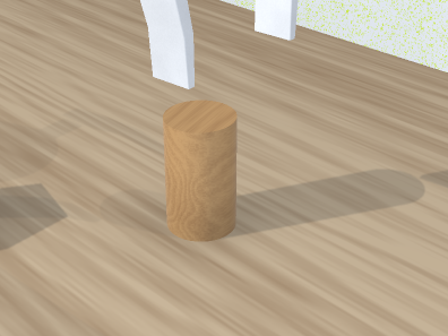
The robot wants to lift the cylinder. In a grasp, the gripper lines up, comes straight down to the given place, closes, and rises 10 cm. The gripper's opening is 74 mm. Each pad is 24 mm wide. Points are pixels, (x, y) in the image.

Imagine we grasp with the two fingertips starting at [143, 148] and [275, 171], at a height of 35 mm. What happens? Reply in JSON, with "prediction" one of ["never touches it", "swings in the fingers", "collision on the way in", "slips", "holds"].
{"prediction": "holds"}
